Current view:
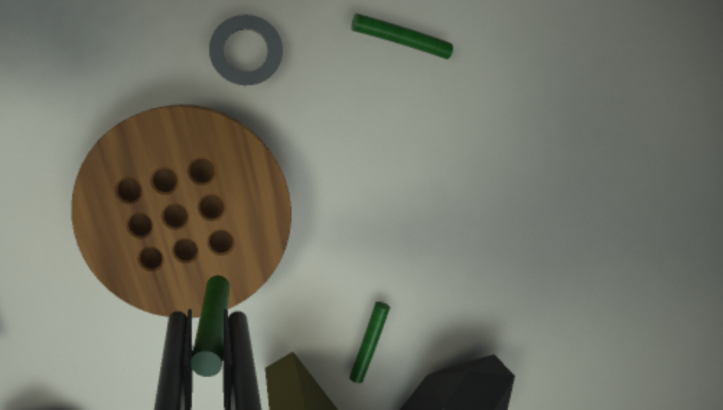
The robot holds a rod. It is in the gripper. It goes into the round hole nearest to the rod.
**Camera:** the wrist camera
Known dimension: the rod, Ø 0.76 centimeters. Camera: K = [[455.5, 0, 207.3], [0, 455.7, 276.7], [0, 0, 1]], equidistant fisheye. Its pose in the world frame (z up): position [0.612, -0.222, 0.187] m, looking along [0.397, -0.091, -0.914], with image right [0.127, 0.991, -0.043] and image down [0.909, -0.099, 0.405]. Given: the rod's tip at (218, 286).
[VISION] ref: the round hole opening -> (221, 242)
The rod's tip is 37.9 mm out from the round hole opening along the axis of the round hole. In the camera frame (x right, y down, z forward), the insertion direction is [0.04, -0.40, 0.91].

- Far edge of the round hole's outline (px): (220, 253)
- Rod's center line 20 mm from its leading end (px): (213, 317)
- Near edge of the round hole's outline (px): (221, 230)
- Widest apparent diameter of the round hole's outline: 24 px
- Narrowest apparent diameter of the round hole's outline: 22 px
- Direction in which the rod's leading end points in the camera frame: [0.09, -0.42, 0.90]
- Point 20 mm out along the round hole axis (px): (220, 261)
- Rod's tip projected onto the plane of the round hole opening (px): (220, 245)
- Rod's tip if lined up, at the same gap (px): (219, 281)

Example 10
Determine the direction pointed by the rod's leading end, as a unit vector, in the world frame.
[-0.01, 0.05, -1.00]

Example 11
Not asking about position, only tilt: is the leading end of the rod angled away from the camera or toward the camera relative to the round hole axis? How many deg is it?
Toward, 1°

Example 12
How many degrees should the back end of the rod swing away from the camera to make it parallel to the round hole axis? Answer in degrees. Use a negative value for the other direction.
-1

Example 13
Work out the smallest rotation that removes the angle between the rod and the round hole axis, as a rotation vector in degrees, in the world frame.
[-3, -1, 0]

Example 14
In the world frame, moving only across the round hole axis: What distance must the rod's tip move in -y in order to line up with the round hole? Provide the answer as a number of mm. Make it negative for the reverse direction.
-1
